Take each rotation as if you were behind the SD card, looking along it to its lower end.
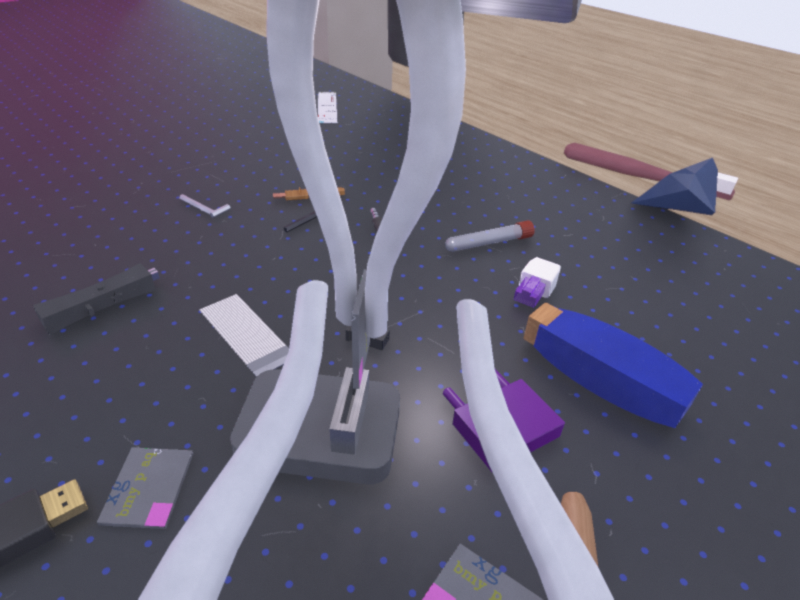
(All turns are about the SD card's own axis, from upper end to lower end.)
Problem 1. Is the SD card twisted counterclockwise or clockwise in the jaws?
counterclockwise
